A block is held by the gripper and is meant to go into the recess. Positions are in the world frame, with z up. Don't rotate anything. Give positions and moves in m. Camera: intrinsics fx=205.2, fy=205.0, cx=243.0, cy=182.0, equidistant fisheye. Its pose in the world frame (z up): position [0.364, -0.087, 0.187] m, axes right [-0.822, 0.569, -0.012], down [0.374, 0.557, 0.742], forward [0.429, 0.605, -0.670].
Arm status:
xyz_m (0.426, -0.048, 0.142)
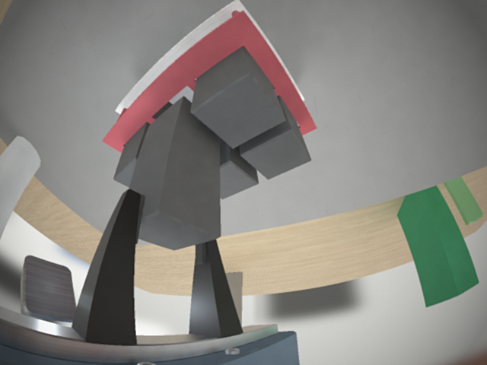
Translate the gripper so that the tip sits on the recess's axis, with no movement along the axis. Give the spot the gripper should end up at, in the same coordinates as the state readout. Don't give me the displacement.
(0.425, -0.048, 0.142)

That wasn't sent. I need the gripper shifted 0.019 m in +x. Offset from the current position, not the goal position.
(0.019, 0.000, 0.000)
